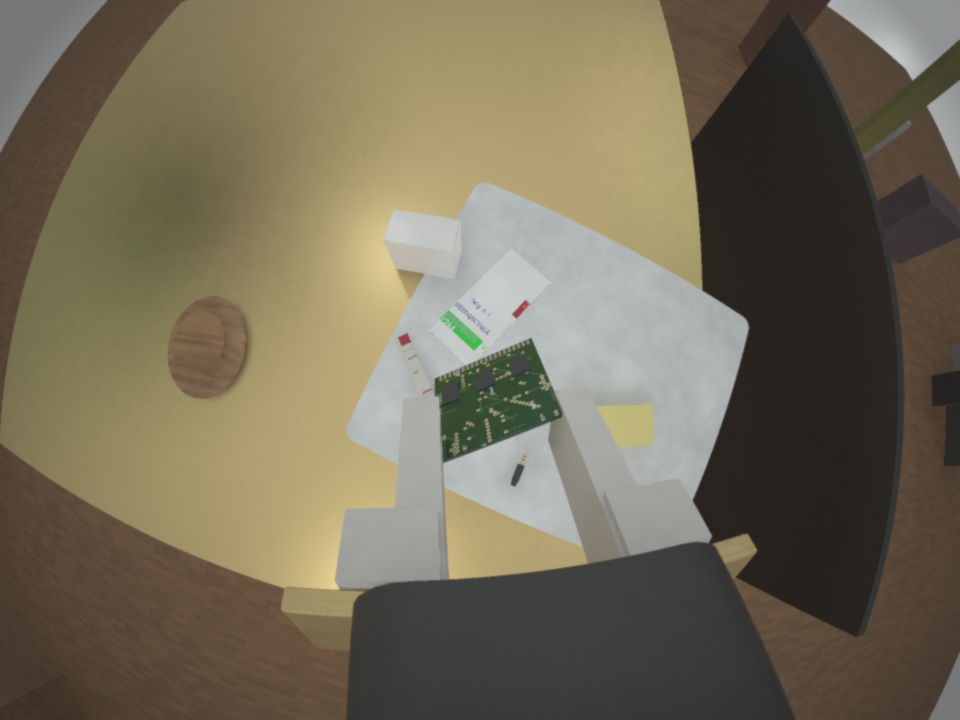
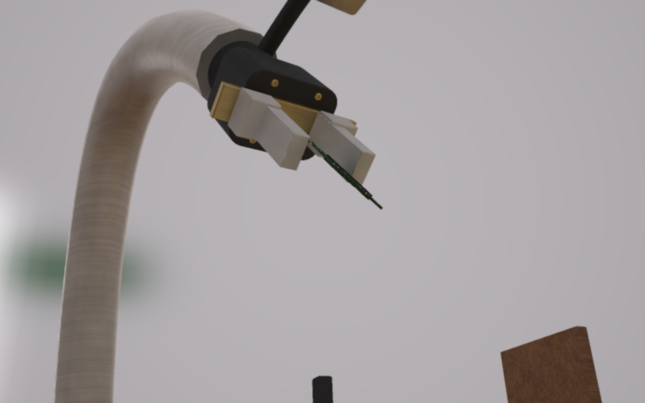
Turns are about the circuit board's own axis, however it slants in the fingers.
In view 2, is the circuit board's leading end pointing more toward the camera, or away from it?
toward

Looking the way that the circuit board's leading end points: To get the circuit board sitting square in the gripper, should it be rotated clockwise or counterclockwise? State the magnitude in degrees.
clockwise, 24 degrees
